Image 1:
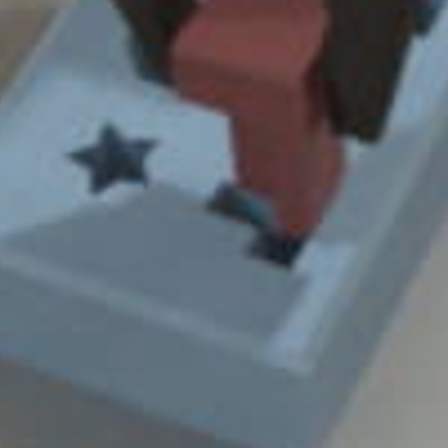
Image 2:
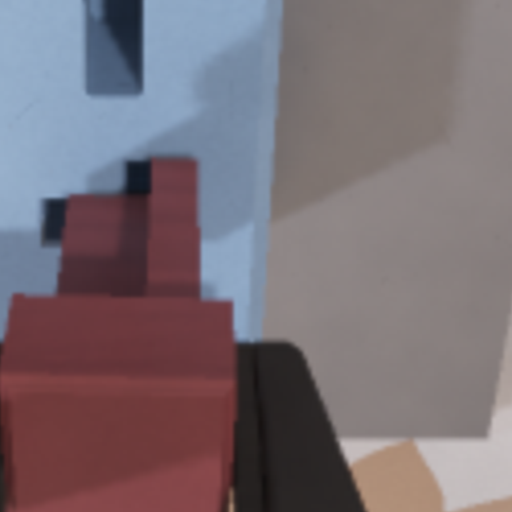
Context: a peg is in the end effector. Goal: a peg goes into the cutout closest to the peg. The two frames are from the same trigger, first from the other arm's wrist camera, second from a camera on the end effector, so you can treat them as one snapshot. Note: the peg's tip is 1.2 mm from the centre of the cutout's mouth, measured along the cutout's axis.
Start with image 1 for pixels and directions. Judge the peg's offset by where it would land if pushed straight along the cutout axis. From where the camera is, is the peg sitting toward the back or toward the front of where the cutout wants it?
back

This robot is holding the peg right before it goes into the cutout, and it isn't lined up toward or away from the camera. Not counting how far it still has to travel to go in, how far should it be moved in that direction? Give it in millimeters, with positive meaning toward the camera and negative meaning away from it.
+1.8 mm

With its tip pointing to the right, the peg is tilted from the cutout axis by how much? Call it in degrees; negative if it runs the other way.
1
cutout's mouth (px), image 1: (264, 210)
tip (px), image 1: (285, 194)
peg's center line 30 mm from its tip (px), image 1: (271, 52)
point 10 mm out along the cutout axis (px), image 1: (261, 167)
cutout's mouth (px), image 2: (115, 222)
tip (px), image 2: (133, 207)
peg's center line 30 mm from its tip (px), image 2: (120, 407)
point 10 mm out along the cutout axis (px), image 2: (113, 281)
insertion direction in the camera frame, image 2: [0.01, -0.49, 0.87]
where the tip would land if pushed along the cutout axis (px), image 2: (133, 200)
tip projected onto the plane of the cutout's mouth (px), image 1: (285, 200)

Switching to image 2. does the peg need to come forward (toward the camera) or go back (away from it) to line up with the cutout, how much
back, 3.1 mm

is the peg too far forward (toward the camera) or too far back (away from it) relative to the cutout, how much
too far forward, 3.1 mm
